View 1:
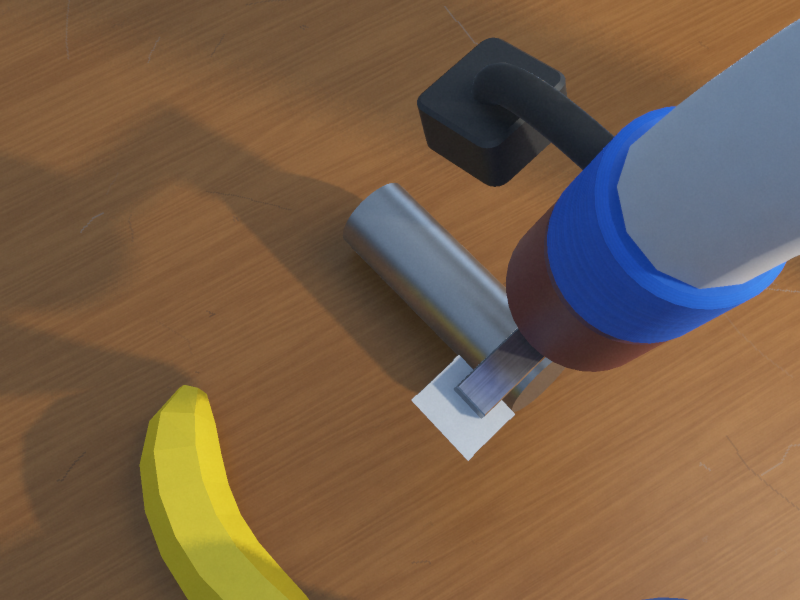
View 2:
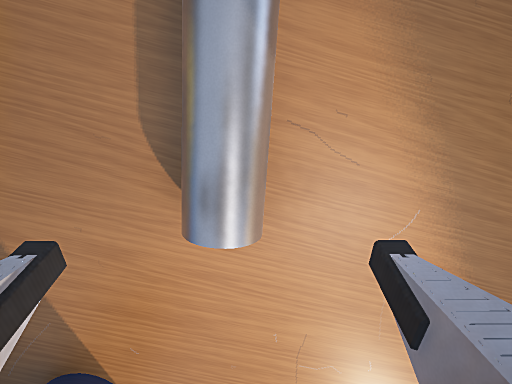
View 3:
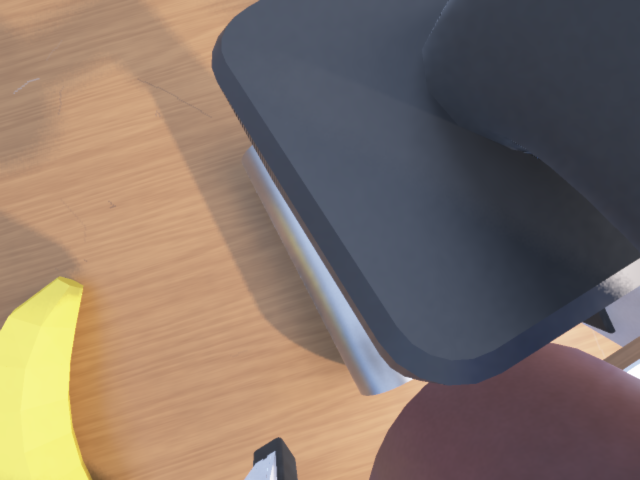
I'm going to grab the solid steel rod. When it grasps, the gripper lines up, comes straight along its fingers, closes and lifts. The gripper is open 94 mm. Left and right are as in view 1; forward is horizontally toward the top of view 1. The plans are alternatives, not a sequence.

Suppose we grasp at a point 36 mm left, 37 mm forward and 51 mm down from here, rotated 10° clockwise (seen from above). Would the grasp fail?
No

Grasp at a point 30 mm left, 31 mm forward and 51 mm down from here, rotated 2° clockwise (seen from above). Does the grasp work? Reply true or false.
true

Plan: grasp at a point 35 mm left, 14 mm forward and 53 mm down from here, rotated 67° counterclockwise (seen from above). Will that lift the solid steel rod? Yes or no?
No
